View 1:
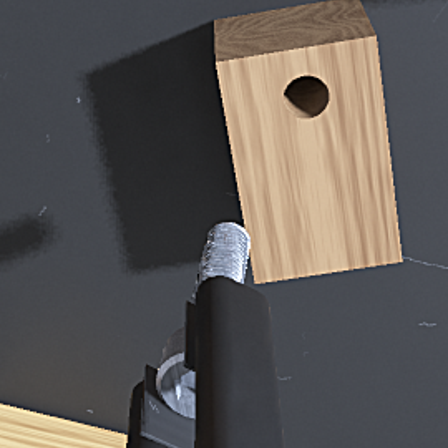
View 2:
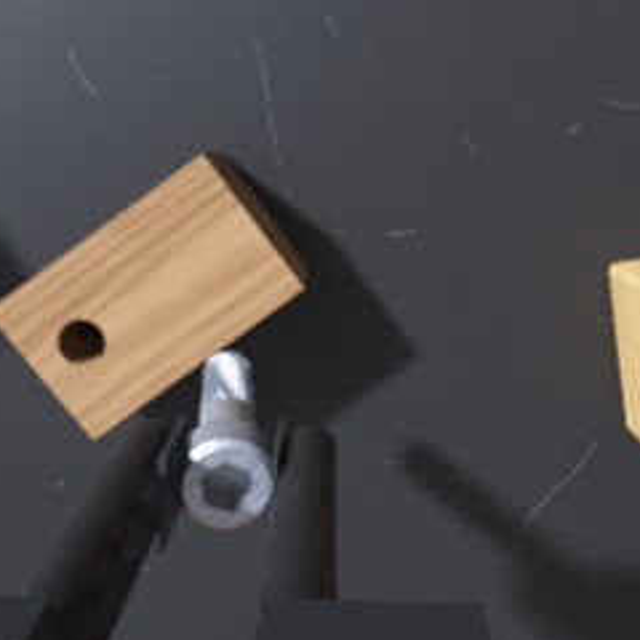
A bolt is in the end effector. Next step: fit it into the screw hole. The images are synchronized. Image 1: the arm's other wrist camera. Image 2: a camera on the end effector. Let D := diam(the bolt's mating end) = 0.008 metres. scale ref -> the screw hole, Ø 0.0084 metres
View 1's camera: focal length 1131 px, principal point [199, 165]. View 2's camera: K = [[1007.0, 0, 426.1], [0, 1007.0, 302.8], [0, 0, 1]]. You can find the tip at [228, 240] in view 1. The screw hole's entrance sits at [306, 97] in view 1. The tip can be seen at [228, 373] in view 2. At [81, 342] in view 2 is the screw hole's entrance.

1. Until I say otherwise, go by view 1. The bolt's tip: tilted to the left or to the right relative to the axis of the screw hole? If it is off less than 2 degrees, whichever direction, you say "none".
right
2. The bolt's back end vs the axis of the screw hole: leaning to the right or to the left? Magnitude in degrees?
7.8 degrees left
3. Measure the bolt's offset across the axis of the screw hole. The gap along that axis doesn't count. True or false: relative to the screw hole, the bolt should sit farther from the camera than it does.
False
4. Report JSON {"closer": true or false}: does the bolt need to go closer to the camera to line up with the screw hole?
{"closer": true}
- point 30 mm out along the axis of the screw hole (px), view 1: [322, 165]
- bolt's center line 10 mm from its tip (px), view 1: [222, 269]
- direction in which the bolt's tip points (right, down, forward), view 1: [0.13, -0.45, 0.88]
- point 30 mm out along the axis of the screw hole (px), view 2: [30, 386]
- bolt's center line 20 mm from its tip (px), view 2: [227, 418]
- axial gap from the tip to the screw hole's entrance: 12.5 mm
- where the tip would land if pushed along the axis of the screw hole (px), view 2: [235, 356]
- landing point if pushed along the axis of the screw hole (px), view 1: [227, 209]
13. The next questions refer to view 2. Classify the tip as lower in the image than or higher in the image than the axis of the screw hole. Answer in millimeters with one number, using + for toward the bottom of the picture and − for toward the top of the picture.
3.0
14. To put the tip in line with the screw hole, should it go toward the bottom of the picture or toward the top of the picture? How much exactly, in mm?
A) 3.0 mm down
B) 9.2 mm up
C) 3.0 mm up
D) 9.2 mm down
C
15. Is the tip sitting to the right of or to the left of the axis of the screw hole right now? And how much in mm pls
26.5 mm right
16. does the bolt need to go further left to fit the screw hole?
yes
